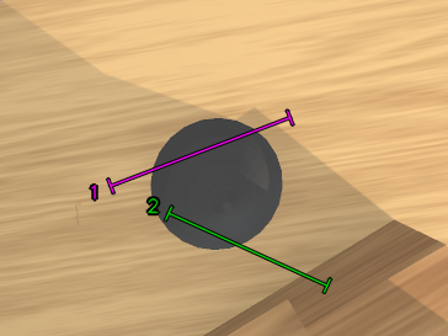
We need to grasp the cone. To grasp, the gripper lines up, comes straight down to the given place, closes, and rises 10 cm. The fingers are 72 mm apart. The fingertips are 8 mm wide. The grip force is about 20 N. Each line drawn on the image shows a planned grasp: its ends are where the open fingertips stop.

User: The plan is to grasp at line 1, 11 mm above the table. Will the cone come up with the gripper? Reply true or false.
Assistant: false
